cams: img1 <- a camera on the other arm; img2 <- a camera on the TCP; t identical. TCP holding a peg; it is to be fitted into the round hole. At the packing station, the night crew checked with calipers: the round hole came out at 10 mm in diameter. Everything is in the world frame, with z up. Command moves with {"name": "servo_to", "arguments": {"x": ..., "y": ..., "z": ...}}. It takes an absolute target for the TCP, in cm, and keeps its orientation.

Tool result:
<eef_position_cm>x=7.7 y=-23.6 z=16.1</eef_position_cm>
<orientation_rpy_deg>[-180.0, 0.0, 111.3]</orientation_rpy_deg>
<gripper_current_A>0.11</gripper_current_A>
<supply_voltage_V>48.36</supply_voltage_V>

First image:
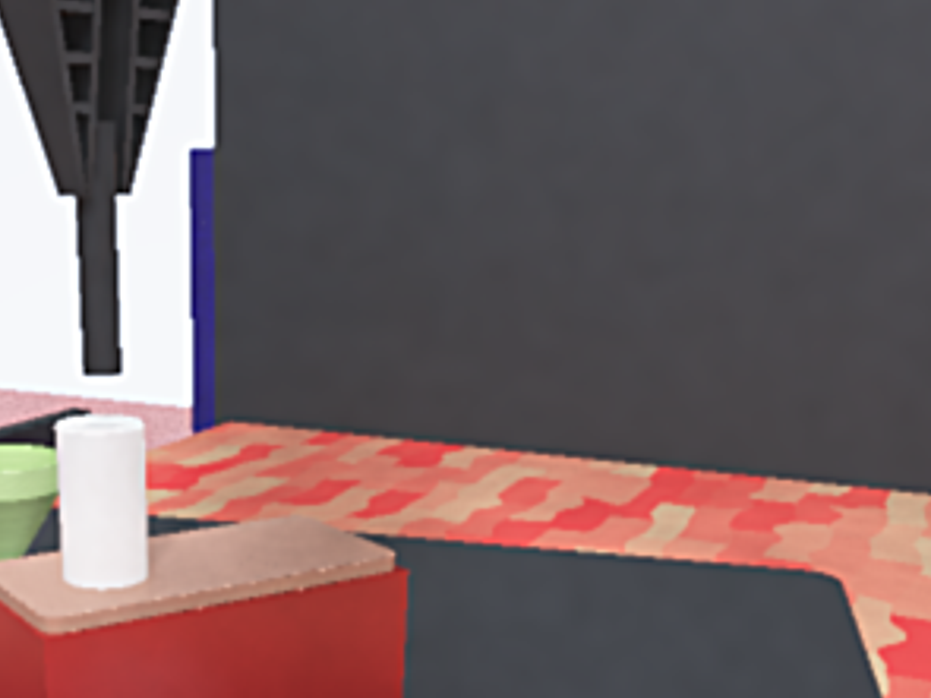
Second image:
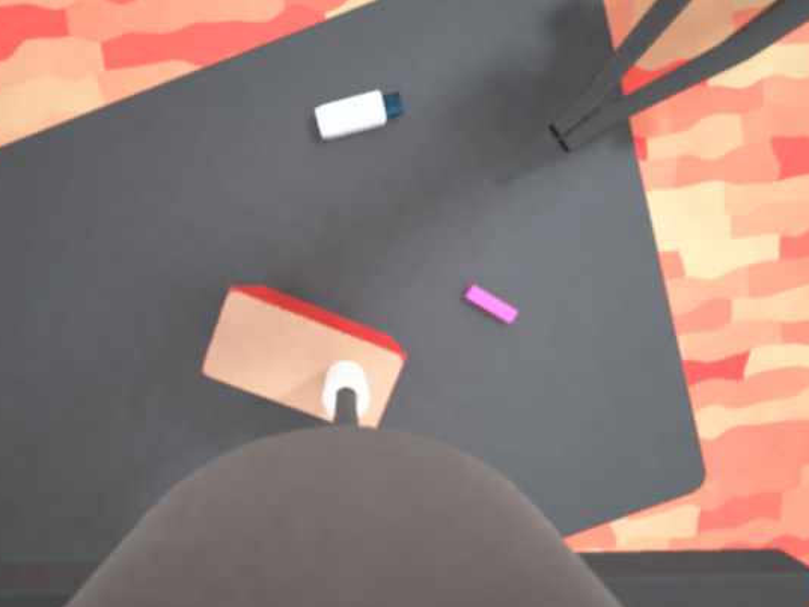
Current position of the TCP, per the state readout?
x=7.7 y=-23.6 z=16.1
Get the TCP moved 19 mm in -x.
{"name": "servo_to", "arguments": {"x": 5.8, "y": -23.6, "z": 16.1}}
